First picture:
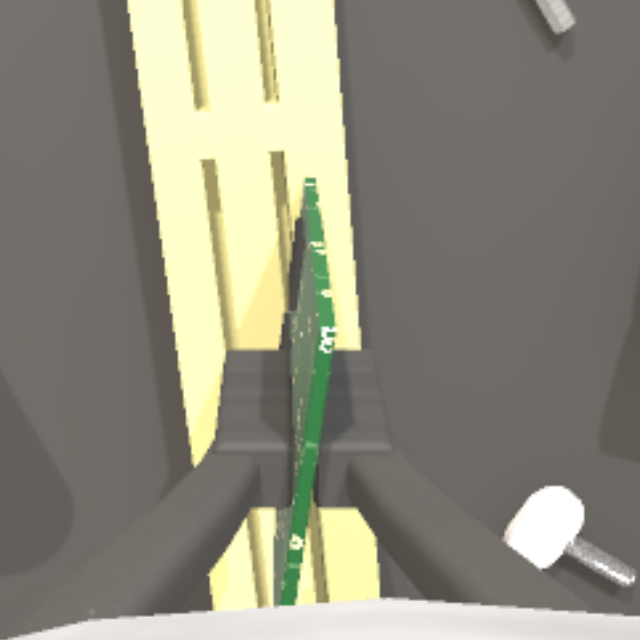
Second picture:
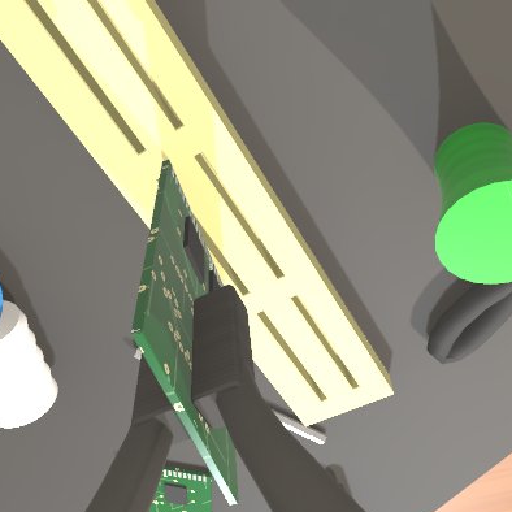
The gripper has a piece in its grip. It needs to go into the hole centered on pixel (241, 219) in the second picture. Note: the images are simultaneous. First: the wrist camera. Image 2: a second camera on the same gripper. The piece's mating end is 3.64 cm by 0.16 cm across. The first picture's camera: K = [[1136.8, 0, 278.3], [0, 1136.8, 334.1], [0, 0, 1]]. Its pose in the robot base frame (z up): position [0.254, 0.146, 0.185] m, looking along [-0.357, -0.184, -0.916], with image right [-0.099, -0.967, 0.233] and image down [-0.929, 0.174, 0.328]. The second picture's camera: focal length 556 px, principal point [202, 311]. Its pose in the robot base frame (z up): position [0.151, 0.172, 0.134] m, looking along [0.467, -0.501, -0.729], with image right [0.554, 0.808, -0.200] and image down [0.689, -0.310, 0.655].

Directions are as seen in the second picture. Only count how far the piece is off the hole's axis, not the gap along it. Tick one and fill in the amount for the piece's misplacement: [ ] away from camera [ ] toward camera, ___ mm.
Away from camera, 3.7 mm

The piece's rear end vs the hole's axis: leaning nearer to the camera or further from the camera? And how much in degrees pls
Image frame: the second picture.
Nearer, 2°

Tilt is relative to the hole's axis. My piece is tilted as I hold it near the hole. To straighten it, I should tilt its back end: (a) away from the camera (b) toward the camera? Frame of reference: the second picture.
a

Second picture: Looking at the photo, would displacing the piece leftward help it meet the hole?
No

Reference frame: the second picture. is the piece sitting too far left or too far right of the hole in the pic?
too far left

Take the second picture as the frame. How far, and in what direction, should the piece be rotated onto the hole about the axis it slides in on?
13 degrees counterclockwise

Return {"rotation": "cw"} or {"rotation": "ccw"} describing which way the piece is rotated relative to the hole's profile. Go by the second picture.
{"rotation": "cw"}

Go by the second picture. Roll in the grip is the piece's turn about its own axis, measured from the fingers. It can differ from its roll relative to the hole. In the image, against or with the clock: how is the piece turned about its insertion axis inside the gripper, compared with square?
with the clock
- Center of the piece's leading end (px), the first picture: [294, 295]
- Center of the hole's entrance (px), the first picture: [223, 281]
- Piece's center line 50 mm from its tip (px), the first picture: [300, 443]
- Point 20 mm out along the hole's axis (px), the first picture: [227, 328]
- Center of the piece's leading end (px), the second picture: [196, 230]
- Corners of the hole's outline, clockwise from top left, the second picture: [193, 156], [201, 152], [284, 275], [277, 278]
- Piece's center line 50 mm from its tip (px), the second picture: [192, 370]
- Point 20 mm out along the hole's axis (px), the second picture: [240, 266]
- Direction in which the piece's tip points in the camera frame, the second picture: [0.00, -0.57, 0.82]
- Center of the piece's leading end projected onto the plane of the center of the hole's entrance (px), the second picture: [196, 230]
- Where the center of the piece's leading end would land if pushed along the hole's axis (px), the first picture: [294, 294]

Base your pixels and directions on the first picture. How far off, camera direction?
4.1 mm too far from the camera.

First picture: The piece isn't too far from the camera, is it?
Yes, it is.
